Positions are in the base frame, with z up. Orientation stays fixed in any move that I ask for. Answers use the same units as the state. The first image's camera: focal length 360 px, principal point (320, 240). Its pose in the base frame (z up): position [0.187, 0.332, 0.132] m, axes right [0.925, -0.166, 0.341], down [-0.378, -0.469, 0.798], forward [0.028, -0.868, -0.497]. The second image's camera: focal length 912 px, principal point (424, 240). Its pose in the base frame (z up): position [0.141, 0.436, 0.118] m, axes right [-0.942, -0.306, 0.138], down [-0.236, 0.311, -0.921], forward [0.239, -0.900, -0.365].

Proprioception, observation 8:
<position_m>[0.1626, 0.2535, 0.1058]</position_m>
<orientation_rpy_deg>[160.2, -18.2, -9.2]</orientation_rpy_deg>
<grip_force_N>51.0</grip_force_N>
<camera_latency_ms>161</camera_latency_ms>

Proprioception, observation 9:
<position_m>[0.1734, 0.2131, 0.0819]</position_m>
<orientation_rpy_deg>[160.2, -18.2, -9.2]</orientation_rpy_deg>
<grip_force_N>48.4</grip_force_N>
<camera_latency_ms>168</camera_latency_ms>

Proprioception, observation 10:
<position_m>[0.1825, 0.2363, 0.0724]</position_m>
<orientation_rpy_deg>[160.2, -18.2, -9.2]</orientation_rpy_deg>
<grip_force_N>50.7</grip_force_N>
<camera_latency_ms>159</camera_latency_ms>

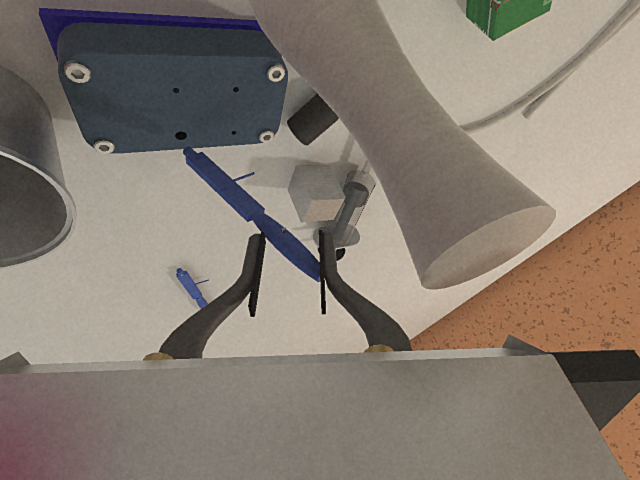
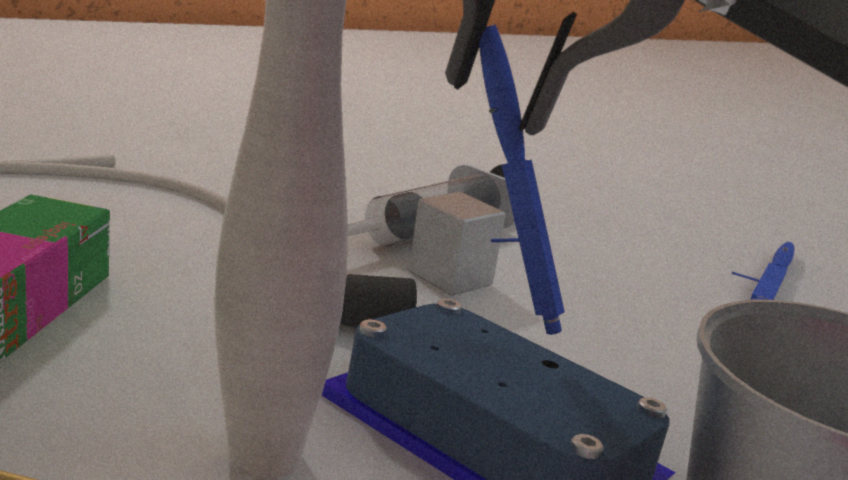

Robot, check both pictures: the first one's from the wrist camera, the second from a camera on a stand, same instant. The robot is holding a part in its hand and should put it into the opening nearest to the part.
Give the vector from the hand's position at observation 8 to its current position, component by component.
[0.0199, -0.0172, -0.0334]
